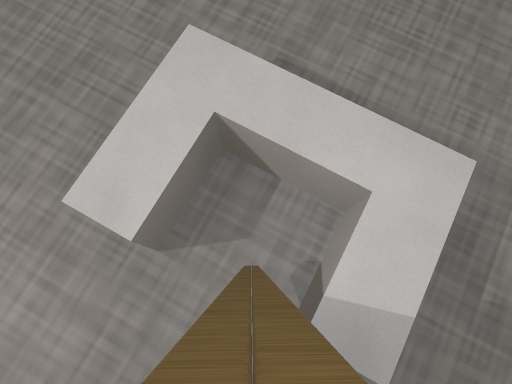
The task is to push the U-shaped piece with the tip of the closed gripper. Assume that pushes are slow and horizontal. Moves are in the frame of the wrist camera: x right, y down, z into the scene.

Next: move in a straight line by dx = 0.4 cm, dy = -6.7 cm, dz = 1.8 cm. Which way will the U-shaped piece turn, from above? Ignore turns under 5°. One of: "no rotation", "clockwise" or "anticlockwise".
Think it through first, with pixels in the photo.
The push goes from [251, 273] to [263, 89].
In the photo, it goes mostly up.
The center of mass is at [279, 178].
The push's line passes left of the center of mass.
Pushing up, left of the center of mass, turns it clockwise.
Answer: clockwise

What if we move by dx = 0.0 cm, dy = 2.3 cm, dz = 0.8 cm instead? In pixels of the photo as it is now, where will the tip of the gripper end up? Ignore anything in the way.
[251, 330]

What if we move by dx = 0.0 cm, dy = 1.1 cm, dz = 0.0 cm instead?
[251, 305]
